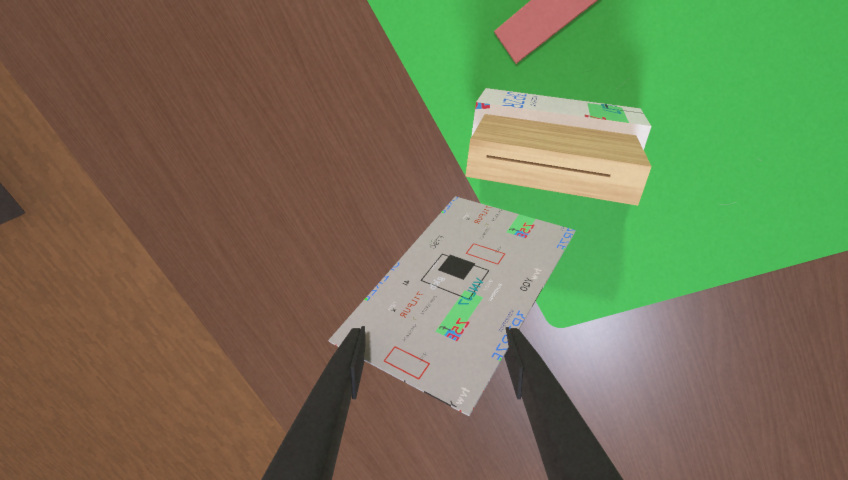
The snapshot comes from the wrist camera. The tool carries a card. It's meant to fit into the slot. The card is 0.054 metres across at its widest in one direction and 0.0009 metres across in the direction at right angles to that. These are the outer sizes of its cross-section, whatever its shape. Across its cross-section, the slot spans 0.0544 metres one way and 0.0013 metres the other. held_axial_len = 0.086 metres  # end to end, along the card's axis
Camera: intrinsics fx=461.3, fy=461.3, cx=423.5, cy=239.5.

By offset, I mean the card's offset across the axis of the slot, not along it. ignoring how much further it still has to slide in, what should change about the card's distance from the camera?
make it closer

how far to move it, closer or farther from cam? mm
closer, 12.7 mm

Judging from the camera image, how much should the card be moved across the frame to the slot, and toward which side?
11.7 mm toward the right

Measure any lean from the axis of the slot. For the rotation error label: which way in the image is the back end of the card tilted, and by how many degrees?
Left, 18°

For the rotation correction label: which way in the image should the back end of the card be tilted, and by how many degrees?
Right, 18°

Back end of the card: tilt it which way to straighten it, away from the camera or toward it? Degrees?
Toward the camera, 16°

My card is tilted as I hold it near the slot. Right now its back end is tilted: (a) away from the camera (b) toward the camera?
a

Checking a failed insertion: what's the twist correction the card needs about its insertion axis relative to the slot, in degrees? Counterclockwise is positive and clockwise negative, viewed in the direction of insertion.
-6°

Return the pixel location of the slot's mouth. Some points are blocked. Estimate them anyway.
[547, 165]

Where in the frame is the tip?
[511, 212]

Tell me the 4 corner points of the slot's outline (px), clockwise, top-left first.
[488, 155], [608, 174], [607, 177], [488, 158]

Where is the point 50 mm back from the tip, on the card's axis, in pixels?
[451, 295]

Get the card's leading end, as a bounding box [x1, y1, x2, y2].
[458, 196, 572, 230]

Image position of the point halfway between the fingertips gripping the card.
[434, 339]

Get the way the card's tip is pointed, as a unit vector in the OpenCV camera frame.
[0.54, -0.62, 0.57]

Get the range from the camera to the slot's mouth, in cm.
21.5 cm

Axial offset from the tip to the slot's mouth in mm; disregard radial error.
26.0 mm

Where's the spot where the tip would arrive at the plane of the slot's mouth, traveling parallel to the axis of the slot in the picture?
[516, 188]

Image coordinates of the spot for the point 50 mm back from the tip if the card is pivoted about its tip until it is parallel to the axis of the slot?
[497, 277]

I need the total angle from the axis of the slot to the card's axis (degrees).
24°
